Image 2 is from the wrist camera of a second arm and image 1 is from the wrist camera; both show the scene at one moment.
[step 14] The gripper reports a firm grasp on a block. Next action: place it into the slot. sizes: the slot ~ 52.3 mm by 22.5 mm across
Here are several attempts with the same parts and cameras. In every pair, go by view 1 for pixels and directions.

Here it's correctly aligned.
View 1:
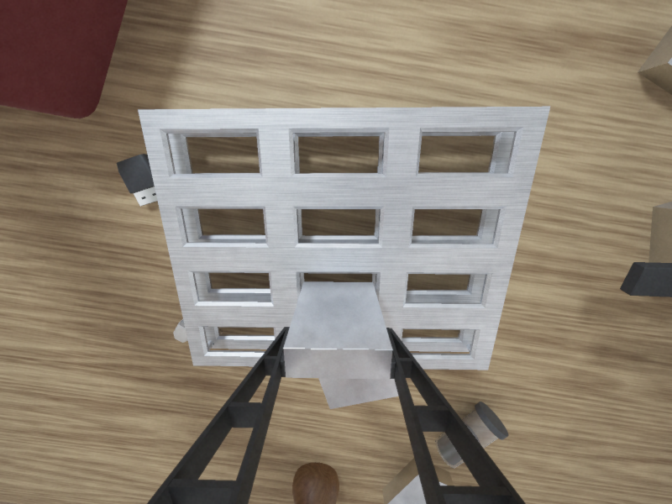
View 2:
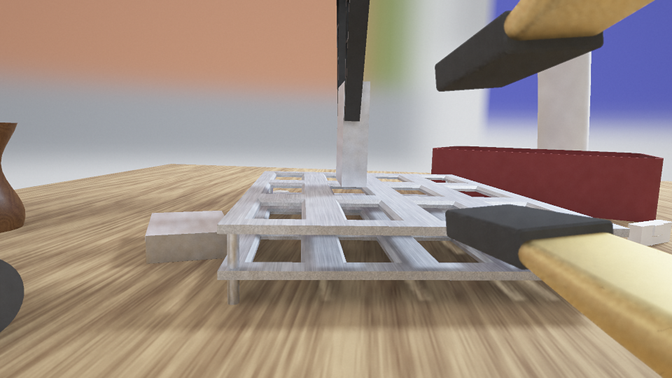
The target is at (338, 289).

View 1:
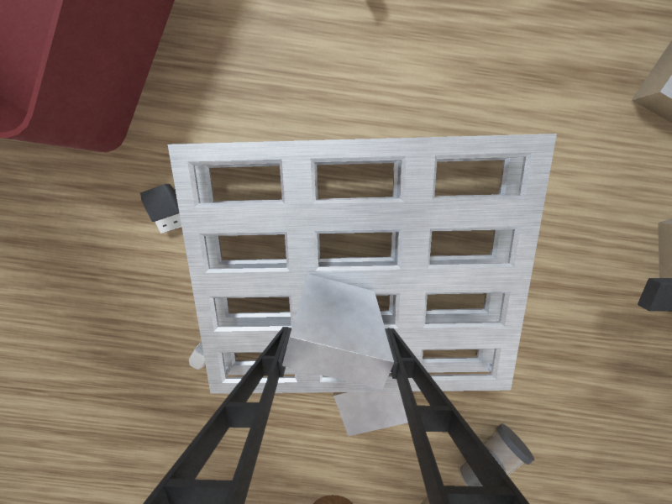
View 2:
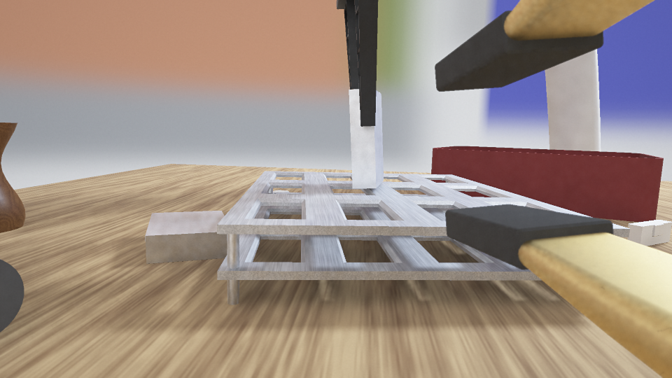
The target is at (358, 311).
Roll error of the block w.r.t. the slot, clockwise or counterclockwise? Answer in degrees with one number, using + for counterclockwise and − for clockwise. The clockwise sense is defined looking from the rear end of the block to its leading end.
-17
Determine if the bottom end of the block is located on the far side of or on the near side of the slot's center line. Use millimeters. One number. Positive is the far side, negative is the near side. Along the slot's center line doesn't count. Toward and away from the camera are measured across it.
-16.4
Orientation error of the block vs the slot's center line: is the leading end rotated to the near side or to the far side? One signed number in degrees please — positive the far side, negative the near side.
-4
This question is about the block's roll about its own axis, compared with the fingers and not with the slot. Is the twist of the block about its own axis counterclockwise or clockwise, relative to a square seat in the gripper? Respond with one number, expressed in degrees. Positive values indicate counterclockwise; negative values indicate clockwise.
-16

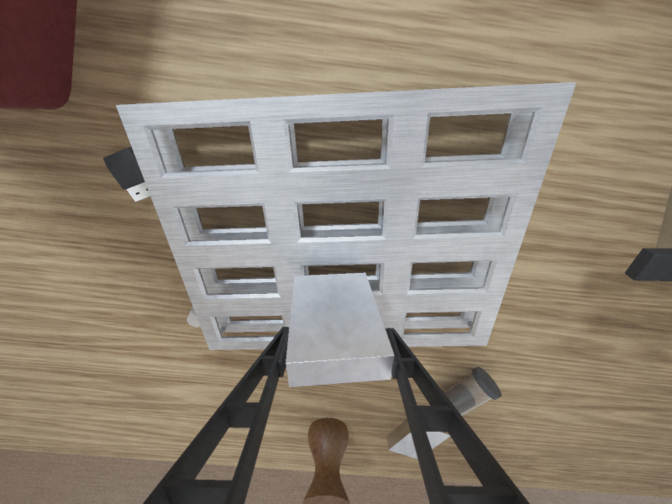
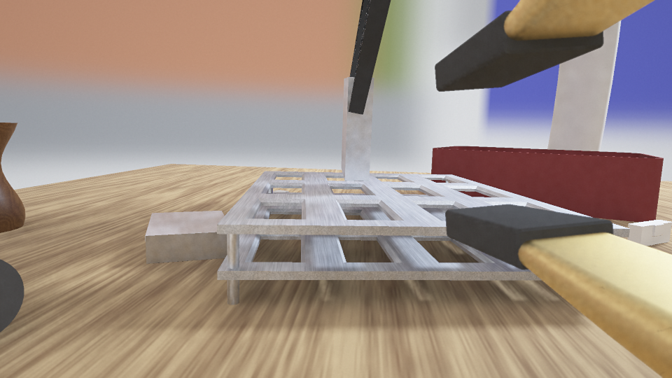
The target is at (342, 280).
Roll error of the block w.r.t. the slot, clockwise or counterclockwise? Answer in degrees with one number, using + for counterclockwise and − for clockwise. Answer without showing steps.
-2
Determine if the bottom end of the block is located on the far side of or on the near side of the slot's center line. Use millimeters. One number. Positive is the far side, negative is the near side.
-3.3
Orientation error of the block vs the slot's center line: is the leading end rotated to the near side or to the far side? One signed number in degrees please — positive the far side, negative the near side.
0
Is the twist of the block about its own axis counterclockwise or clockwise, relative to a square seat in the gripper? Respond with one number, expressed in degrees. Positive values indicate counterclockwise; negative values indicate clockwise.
0

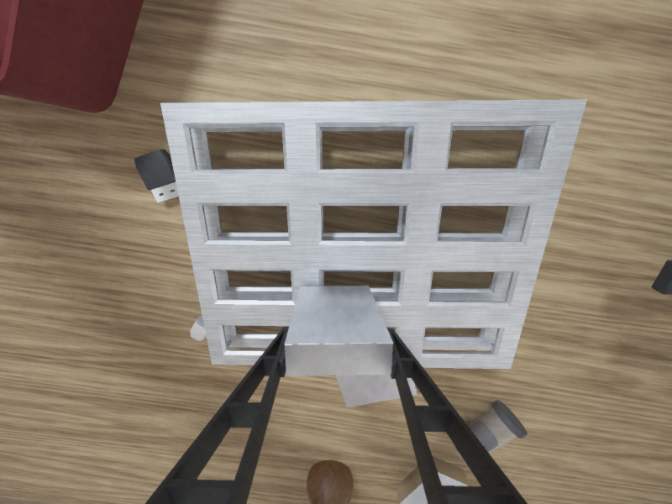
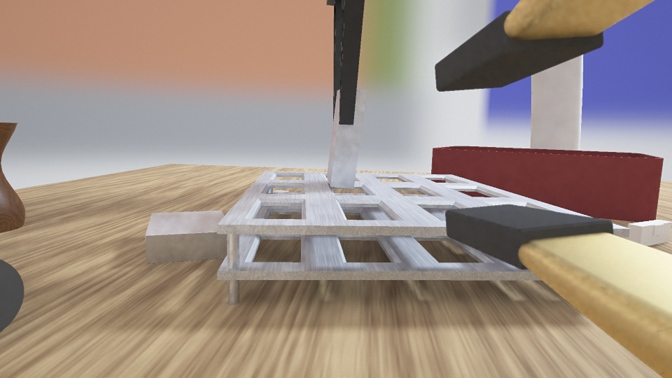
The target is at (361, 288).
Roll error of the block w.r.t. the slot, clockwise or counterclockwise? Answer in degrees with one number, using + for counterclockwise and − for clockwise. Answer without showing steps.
0
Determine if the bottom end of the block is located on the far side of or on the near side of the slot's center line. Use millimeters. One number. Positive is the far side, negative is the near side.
4.2
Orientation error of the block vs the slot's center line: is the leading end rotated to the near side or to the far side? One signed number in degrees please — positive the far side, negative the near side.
5
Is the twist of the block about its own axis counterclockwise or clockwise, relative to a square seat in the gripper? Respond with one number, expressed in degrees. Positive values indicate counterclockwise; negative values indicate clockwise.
0
